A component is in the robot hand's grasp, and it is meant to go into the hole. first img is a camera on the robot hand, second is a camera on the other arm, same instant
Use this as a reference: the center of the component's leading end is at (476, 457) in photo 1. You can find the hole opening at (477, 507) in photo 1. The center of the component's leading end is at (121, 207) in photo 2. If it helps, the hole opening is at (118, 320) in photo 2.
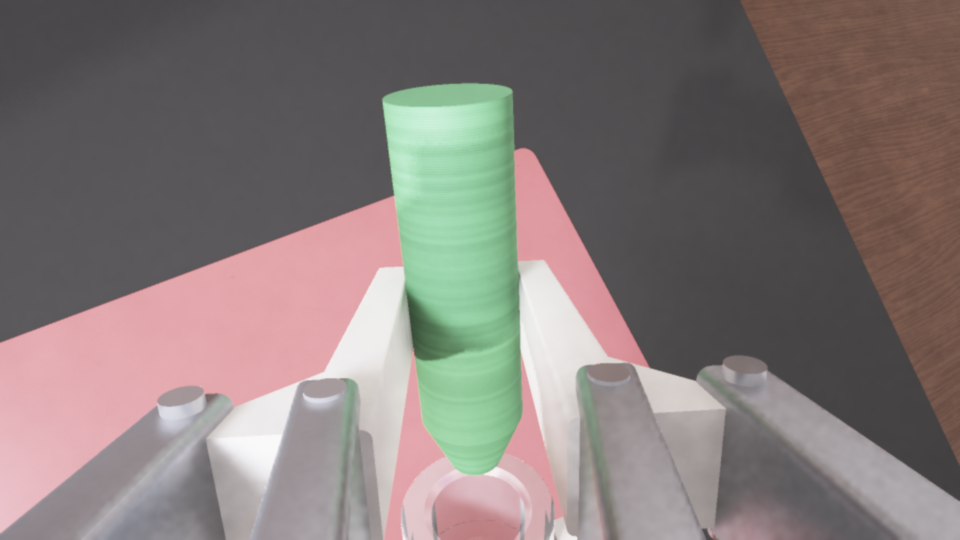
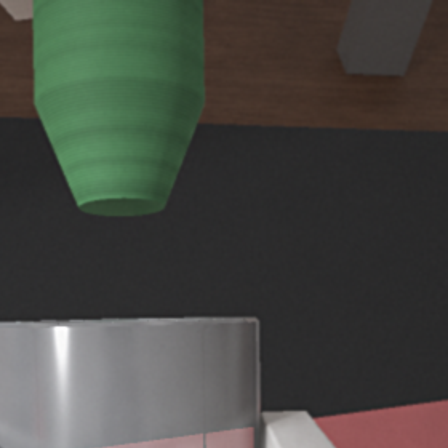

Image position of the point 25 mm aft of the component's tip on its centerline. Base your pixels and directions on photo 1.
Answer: (468, 358)

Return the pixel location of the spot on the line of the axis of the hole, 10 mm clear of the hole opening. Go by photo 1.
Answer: (476, 476)

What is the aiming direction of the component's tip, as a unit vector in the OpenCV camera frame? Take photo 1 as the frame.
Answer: [0.05, 0.90, 0.43]

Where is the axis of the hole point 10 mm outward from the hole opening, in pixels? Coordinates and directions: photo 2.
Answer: (116, 236)

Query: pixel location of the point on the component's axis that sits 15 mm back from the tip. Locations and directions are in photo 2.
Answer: (119, 82)

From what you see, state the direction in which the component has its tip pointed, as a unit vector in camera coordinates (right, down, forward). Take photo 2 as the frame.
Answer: [0.02, 1.00, 0.02]

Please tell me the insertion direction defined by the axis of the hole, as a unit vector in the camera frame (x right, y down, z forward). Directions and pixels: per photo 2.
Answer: [0.02, 0.99, 0.13]

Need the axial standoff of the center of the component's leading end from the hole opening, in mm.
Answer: 13.6

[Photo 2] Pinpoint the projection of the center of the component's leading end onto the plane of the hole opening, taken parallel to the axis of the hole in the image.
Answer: (124, 320)

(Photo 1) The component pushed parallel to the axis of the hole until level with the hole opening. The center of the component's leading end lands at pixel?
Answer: (477, 499)

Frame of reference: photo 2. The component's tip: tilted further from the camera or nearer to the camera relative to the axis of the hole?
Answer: nearer

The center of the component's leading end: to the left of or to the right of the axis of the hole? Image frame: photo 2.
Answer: right

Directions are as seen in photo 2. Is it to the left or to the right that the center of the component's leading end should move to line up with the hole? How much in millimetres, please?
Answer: 0.7 mm left

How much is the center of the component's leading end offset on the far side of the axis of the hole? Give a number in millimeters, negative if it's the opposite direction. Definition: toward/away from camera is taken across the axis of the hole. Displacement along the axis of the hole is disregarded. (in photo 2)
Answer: 1.9

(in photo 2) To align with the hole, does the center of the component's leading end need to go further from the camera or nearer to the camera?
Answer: nearer
